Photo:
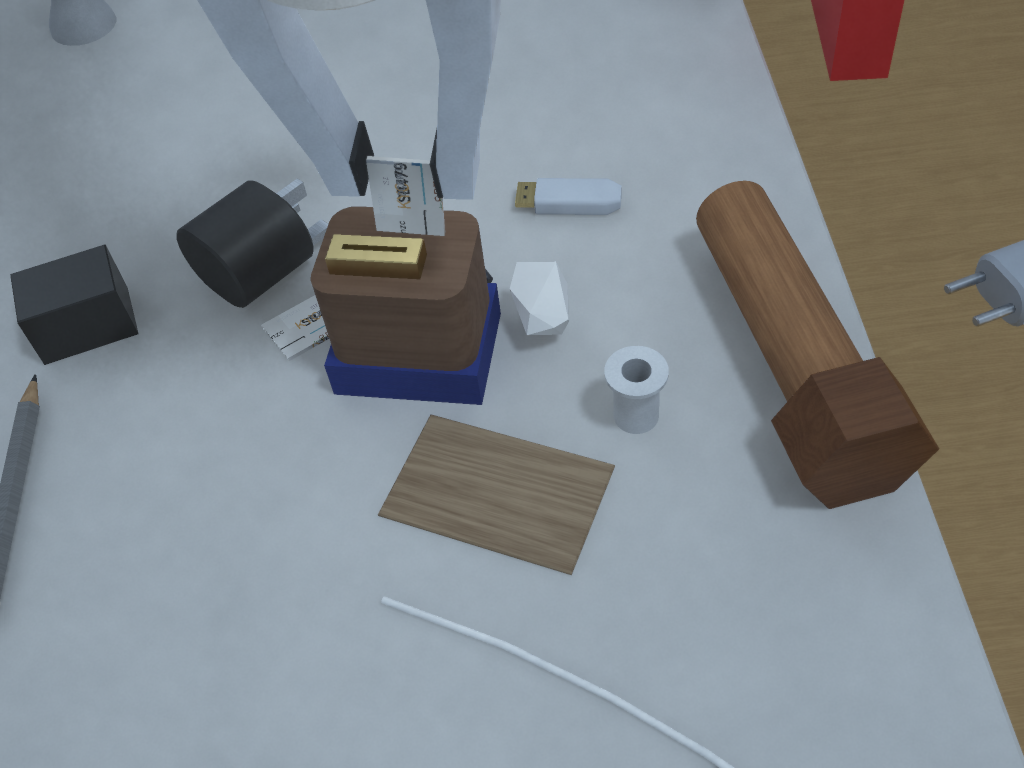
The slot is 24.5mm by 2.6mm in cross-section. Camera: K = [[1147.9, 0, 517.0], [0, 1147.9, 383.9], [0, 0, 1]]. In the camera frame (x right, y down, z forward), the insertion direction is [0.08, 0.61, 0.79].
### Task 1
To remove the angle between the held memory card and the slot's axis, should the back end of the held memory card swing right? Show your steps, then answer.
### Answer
Leading end at [411, 231]
30 mm back along its center line: [403, 164]
If it were straight, that would be at [397, 166]
The difference has a component of 6.1 px right
At about 3.05 px/mm, that's 6.1 / 3.05 = 2.0 mm
Its back end leans asin(2.0 / 30) = 4° that way, so its leading end points left
Final answer: No
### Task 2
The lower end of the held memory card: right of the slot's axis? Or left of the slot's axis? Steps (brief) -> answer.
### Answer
Leading end at [411, 231], slot at [374, 248]
Gap along the axis ≈ 17.1 mm
Pushed straight in, it lands at [418, 265]
Its miss has a component of 38.8 px right
Scale that way ≈ 2.76 px/mm
Offset = 38.8 / 2.76 = 14.1 mm
Final answer: Right
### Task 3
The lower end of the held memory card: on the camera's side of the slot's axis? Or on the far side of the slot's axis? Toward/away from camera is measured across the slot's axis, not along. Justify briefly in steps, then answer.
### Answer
Leading end at [411, 231], slot at [374, 248]
Gap along the axis ≈ 17.1 mm
Pushed straight in, it lands at [418, 265]
Its miss has a component of 26.6 px towards the camera
Scale that way ≈ 1.95 px/mm
Offset = 26.6 / 1.95 = 13.6 mm
Final answer: Camera's side
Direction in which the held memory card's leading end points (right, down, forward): [0.01, 0.63, 0.78]
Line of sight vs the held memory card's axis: 47 deg
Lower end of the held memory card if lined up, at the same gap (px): [365, 214]
